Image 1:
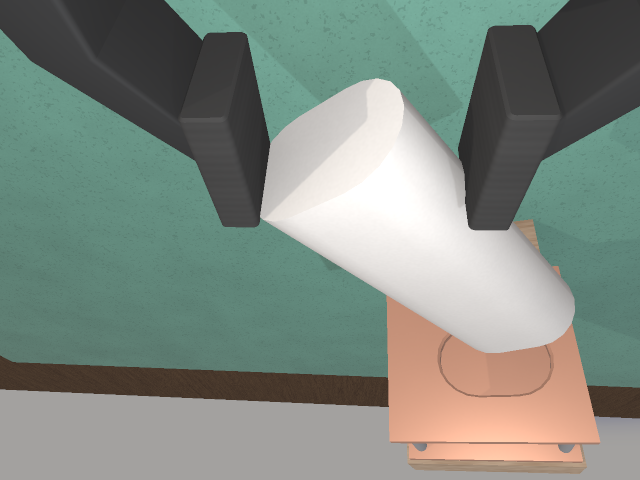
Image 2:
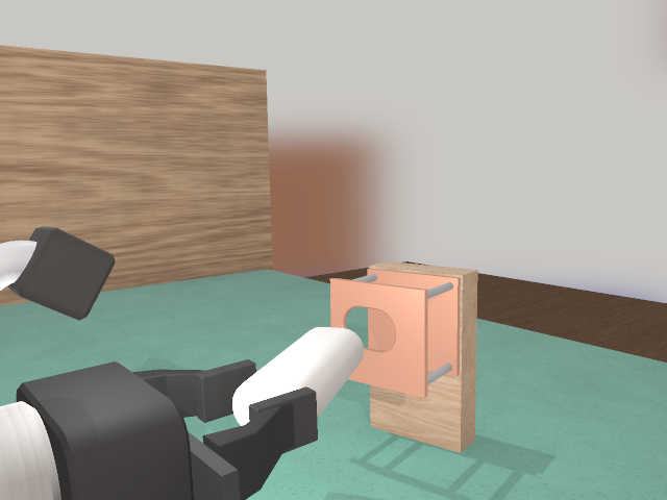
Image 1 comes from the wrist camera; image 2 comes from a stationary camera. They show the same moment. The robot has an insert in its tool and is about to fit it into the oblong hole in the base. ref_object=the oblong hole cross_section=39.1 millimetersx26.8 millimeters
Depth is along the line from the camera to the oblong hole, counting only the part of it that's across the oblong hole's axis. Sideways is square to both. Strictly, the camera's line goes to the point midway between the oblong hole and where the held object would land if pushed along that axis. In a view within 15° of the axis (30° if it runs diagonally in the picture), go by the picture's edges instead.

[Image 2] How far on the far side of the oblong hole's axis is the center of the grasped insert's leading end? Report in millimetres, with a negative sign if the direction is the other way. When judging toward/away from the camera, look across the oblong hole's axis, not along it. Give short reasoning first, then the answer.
Image 2: leading end at x=332, y=348, oblong hole at x=367, y=329
Image 1: leading end at x=511, y=311, oblong hole at x=493, y=357
Let g be the gap along the axis, d the offset away from image 2's camera, and s the offset downward in image 2
s ≈ 2.6 mm
In image 2 it looks 23.8 mm out along the axis: 0.6 g + 0.8 d = 23.8
In image 1 it looks 6.9 mm across the axis (right is positive): 0.86 d - 0.5 s = 6.9
Solving: g = 27.0 mm, d = 9.5 mm
Final answer: +9.5

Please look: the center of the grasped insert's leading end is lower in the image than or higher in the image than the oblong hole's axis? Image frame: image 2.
lower

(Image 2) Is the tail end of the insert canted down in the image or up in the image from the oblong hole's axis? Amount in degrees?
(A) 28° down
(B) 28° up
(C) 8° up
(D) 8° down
D

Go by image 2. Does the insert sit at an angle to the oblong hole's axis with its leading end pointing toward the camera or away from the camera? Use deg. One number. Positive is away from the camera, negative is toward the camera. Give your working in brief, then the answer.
Leading end at x=332, y=348
50 mm back along its center line: x=306, y=374
If it were straight, that would be at x=276, y=372
The difference has a component of 23.0 px toward the camera
At about 1.36 px/mm, that's 23.0 / 1.36 = 16.9 mm
Its tail end leans asin(16.9 / 50) = 20° that way, so its leading end points away from the camera
Final answer: +20
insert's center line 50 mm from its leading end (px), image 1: x=439, y=251
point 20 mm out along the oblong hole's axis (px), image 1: x=491, y=339
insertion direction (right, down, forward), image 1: [0.32, 0.51, 0.80]
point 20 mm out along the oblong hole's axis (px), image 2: x=349, y=337
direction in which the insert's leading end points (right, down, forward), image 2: [0.27, -0.11, 0.96]
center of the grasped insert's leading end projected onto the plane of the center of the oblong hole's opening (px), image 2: x=358, y=337
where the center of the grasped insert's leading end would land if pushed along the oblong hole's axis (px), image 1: x=511, y=339

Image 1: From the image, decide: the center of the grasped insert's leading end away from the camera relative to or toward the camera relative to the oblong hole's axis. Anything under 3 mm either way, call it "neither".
away

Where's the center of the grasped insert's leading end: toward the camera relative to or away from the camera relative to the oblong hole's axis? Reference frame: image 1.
away
